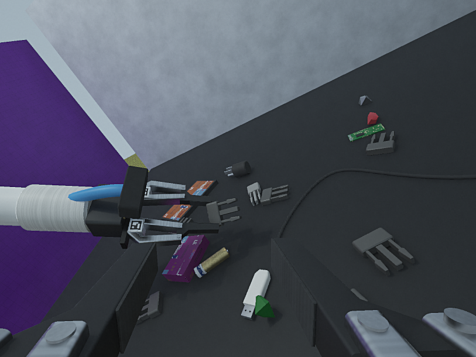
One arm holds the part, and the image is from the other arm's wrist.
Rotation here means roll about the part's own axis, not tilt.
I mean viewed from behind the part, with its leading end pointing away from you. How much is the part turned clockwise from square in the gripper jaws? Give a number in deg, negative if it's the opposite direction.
+27
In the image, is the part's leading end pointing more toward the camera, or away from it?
toward
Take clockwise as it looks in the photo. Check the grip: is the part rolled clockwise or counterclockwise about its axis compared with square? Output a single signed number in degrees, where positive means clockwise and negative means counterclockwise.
-27
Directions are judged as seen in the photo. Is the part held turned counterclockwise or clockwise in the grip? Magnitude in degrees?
27° counterclockwise
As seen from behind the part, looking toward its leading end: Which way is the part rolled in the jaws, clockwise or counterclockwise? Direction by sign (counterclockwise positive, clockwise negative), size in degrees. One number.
-27
